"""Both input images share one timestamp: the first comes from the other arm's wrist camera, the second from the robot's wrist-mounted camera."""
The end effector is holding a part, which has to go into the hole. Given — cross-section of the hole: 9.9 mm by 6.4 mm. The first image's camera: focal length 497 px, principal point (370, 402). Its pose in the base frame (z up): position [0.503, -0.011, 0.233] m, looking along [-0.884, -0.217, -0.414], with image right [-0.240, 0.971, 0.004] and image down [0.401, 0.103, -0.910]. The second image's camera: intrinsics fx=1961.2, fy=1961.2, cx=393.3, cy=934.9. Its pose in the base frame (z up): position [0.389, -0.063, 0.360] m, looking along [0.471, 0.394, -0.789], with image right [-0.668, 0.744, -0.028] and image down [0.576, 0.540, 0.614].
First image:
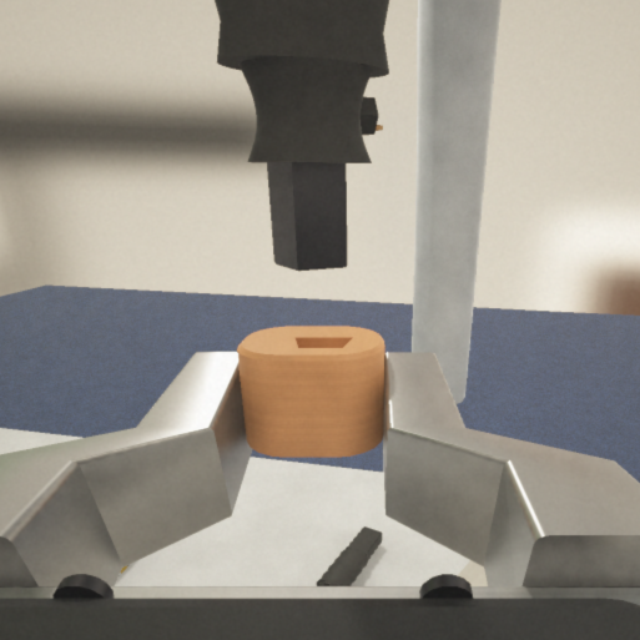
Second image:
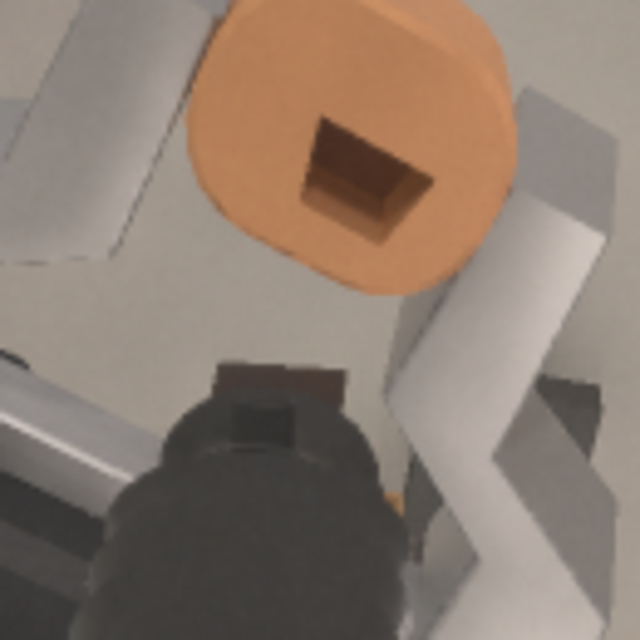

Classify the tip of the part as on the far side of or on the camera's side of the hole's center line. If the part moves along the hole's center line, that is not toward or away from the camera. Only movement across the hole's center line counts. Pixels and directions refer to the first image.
camera's side
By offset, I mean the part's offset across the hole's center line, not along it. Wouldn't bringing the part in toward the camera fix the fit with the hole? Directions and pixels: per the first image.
No
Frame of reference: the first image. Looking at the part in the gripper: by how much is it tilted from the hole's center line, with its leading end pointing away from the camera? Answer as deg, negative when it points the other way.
+2
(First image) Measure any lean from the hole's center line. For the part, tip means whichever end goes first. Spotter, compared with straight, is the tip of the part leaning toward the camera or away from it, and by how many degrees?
Away from the camera, 2°
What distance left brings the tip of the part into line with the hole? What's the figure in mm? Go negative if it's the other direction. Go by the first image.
-0.6
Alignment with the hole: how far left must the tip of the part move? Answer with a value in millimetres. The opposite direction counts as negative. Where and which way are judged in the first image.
-0.6
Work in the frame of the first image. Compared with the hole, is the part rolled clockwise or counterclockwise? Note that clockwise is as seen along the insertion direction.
counterclockwise
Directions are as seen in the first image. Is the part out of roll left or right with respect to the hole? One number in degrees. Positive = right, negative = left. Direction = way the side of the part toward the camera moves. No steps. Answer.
+25
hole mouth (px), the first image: (322, 342)
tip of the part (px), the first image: (315, 265)
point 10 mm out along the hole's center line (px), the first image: (319, 281)
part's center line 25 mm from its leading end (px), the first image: (305, 32)
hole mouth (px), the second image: (359, 186)
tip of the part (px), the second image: (282, 402)
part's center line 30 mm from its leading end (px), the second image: (246, 601)
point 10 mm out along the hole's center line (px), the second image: (355, 226)
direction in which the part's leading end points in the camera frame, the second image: [0.03, -0.62, 0.78]
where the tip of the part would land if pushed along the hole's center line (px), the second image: (293, 337)
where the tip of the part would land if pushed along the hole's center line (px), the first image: (319, 367)
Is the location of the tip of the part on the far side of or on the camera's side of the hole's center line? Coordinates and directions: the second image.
far side
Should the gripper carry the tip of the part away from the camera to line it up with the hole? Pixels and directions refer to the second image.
no
